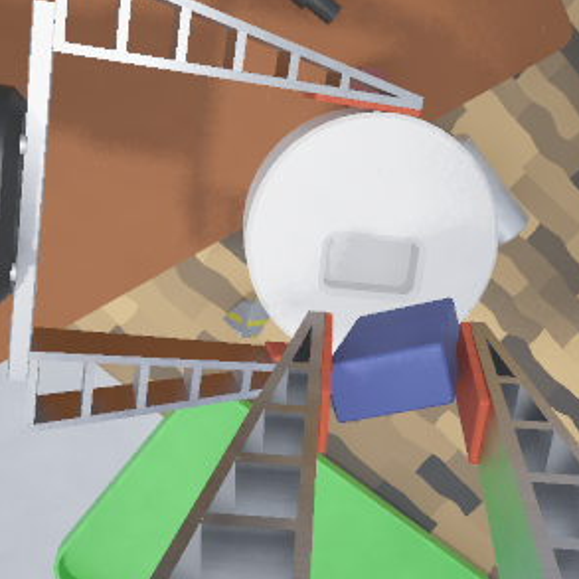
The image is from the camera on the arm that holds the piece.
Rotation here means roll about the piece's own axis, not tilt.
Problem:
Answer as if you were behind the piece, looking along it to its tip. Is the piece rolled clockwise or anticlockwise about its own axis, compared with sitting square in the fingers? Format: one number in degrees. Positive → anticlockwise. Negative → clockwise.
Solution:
18.6

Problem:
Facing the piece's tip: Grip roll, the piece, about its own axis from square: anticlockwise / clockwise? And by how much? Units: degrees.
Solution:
clockwise, 18.6°

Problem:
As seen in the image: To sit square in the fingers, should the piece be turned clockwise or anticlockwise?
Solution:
clockwise
